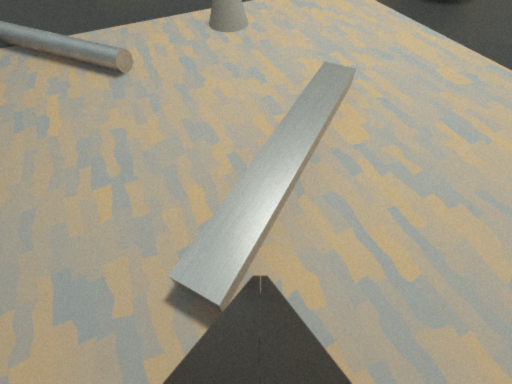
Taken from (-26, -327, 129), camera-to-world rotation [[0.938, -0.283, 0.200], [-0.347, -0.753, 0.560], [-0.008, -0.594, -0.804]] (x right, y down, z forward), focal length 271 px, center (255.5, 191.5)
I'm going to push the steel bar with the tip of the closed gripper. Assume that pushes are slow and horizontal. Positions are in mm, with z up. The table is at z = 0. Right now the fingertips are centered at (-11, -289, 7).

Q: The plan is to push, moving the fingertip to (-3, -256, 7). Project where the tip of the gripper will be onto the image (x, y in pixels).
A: (252, 215)

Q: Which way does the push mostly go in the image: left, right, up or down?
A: up

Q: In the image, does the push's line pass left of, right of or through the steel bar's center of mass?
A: Left of it

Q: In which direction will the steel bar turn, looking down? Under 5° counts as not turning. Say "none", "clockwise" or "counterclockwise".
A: clockwise
